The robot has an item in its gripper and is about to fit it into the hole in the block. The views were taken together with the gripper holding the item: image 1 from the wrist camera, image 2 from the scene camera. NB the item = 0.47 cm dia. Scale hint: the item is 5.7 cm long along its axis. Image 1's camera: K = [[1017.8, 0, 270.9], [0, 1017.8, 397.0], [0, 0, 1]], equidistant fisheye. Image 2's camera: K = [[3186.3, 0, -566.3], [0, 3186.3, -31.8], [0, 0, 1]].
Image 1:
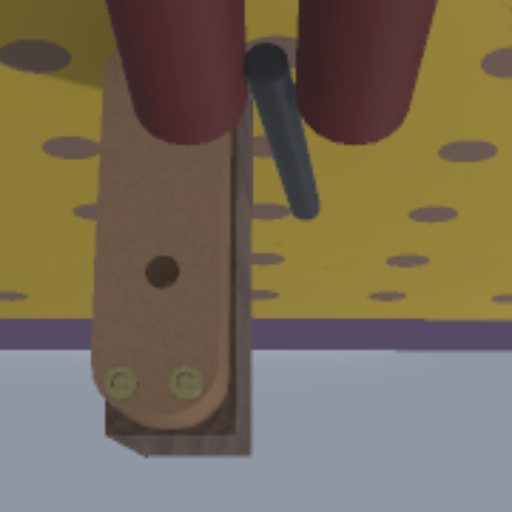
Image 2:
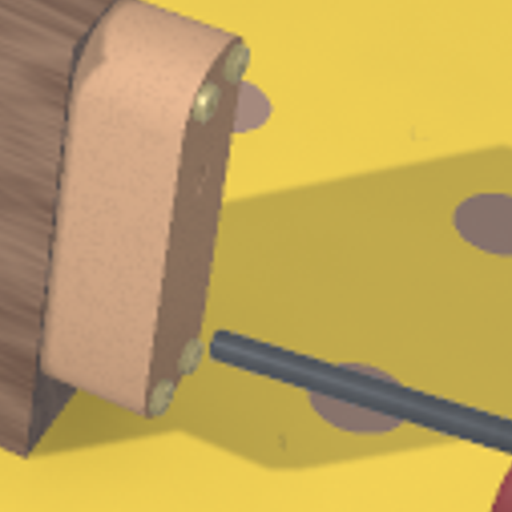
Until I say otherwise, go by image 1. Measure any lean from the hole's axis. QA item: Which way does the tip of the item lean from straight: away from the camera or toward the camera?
The tip leans 2.8° away from the camera.

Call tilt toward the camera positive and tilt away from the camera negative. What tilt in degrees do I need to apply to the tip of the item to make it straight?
+2.8°

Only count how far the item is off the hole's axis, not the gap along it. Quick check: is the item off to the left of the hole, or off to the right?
It's off to the right.

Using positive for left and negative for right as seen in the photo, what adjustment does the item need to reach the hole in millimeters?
+25.2 mm

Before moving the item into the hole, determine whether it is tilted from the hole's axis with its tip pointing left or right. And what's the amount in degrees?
4.1 deg right

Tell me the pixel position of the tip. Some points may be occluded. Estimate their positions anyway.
(305, 207)

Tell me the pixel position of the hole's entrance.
(162, 271)

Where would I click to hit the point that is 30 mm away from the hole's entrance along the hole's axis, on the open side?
(129, 214)

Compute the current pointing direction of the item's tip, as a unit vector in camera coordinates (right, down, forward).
[0.11, 0.08, 0.99]

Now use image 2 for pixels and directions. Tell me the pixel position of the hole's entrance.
(198, 182)

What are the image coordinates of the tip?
(213, 343)

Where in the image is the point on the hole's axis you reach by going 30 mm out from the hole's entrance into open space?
(390, 256)

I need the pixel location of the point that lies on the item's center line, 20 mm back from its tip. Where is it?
(348, 385)

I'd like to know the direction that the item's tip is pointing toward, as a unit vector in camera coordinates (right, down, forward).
[-0.84, -0.25, 0.48]

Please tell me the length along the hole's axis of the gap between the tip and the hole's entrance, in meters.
0.0142

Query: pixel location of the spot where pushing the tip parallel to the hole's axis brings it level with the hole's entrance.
(123, 305)

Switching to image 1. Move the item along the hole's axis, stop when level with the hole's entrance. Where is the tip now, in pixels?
(307, 234)
